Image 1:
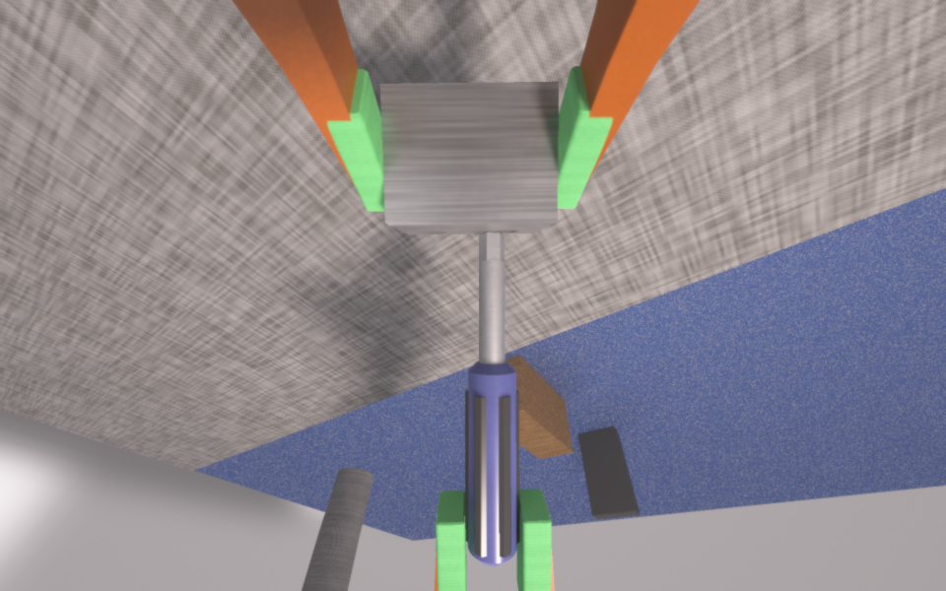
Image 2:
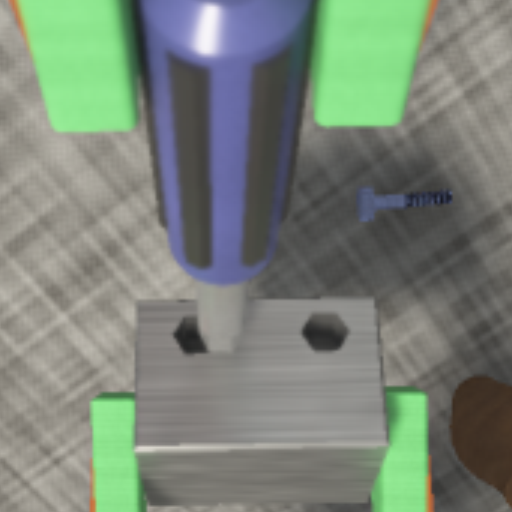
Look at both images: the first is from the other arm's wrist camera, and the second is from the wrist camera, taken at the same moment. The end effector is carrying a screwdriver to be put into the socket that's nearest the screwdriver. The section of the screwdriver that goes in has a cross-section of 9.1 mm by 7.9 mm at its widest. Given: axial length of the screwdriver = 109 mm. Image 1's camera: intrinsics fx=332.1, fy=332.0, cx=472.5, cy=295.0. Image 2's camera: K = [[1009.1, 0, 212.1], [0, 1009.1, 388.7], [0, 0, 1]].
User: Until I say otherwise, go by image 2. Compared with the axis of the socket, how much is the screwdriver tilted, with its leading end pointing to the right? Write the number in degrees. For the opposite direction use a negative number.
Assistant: -1

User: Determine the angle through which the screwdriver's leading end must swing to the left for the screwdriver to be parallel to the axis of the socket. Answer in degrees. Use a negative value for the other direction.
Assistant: -1

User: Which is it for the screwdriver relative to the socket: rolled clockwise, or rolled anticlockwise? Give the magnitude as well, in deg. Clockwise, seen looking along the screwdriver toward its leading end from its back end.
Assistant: 5 degrees clockwise

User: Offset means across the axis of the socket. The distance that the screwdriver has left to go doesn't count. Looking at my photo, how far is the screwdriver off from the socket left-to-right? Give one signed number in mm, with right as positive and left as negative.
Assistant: +4.8 mm

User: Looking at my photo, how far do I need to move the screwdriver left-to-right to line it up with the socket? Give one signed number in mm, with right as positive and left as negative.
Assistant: -4.8 mm

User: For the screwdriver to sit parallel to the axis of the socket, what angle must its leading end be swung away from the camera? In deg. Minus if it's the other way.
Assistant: -8
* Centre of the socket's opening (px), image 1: (505, 231)
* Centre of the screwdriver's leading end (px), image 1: (491, 233)
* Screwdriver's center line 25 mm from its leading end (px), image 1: (491, 305)
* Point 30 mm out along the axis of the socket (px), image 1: (505, 316)
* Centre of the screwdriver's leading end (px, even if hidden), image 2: (221, 333)
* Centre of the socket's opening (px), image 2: (197, 334)
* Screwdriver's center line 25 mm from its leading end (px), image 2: (222, 287)
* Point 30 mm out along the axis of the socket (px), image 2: (190, 256)
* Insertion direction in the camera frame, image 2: [0.02, 0.39, 0.92]
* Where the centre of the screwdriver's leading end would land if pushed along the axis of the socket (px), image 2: (221, 335)
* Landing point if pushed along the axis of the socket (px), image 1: (491, 231)

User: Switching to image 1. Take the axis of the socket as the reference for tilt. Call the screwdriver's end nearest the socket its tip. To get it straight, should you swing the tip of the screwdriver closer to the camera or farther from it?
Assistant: closer

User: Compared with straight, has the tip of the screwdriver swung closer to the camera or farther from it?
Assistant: farther

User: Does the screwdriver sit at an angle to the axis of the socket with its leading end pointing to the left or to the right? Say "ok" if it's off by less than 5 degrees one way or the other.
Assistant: ok
